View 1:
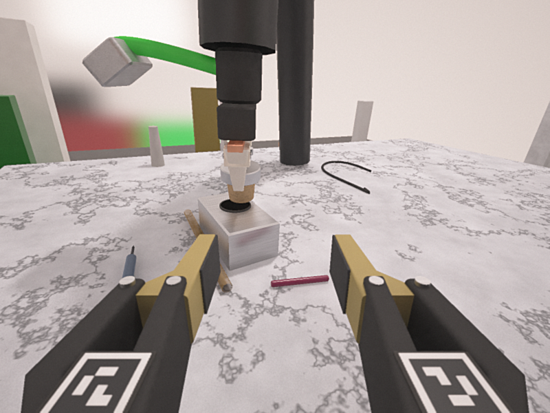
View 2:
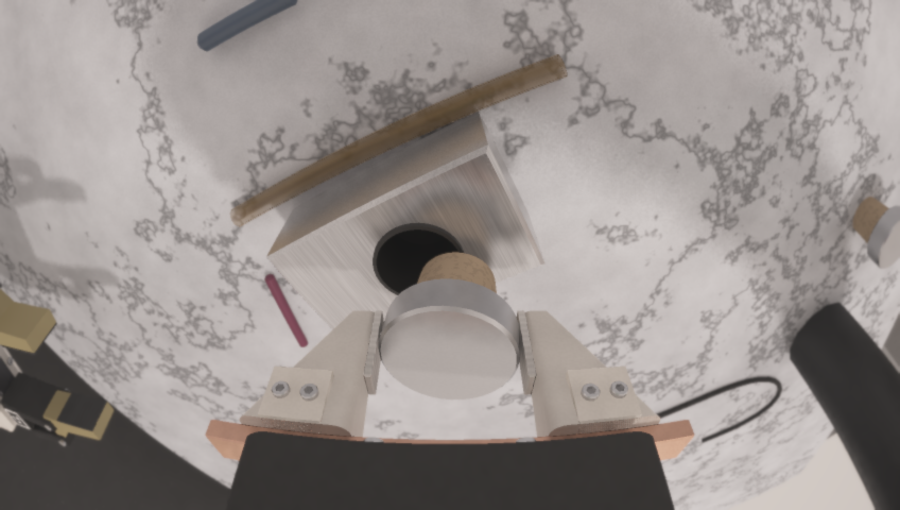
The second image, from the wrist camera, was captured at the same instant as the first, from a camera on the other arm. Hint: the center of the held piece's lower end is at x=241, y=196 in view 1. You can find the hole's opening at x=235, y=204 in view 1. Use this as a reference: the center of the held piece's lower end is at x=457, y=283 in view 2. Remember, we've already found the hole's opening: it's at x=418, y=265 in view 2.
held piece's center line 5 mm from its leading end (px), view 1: x=241, y=192
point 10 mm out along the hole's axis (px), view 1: x=235, y=195
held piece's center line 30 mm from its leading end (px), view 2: x=450, y=343
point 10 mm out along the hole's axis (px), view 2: x=417, y=283
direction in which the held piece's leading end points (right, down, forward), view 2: [0.09, -0.57, 0.82]
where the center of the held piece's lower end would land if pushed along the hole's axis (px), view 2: x=457, y=278
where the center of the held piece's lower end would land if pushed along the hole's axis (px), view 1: x=241, y=199
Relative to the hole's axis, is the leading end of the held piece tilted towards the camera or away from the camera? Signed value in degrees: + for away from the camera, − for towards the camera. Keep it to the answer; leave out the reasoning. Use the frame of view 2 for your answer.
1
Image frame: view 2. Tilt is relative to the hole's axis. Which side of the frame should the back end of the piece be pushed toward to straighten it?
Right
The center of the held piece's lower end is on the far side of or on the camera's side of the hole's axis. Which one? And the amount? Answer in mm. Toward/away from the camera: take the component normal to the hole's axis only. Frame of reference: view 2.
far side, 5.6 mm
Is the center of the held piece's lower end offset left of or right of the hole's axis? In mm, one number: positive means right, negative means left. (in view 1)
6.9
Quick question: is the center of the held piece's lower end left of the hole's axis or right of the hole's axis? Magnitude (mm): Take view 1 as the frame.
right, 6.9 mm
